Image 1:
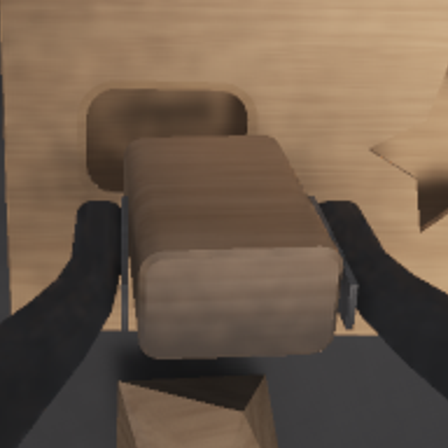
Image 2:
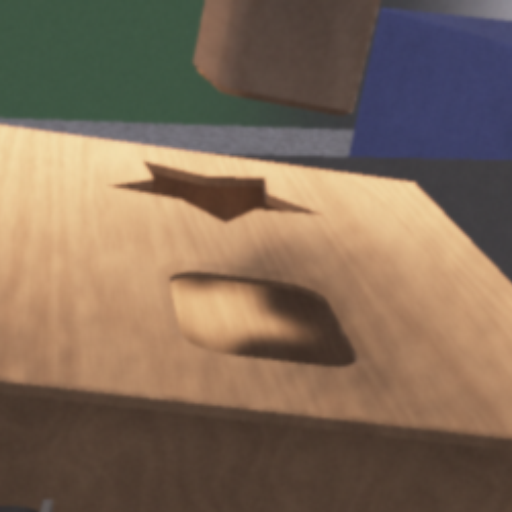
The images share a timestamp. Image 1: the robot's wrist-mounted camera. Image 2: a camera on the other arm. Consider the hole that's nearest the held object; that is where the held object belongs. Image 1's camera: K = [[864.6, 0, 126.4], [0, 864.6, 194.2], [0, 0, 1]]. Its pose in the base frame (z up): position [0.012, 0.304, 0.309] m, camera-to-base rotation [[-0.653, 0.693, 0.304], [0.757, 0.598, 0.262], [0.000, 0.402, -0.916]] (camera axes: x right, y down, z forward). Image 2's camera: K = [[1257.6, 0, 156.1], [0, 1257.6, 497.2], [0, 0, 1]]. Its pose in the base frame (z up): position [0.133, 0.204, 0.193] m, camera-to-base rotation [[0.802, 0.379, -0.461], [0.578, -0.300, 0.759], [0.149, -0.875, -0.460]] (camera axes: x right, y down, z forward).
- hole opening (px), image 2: [260, 309]
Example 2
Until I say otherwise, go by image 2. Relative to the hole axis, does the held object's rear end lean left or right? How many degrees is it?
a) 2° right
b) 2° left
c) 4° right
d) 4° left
a
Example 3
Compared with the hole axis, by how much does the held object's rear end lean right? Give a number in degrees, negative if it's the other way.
+2
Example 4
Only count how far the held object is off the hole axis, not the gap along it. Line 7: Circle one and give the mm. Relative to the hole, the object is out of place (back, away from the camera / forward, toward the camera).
Back, away from the camera, 4.1 mm
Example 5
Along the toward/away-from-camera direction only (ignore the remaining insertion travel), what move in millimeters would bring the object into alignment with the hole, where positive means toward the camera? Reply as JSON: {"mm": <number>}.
{"mm": 4.1}
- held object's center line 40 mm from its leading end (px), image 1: [239, 304]
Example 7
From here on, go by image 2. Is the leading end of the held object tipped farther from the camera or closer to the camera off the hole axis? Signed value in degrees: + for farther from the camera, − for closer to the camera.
-4
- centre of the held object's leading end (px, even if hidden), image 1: [200, 180]
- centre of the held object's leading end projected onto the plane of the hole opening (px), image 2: [229, 294]
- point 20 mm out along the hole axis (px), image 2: [288, 165]
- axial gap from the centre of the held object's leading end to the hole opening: 28.0 mm
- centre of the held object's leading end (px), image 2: [267, 91]
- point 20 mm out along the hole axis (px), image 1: [170, 181]
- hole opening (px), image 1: [166, 144]
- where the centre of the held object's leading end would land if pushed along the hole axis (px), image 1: [190, 128]
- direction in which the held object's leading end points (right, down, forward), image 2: [-0.19, 0.90, 0.40]
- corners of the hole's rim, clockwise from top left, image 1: [86, 88], [250, 92], [242, 197], [86, 194]
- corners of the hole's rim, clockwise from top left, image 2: [167, 261], [321, 280], [368, 365], [186, 344]
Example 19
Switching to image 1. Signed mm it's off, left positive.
-5.5 mm
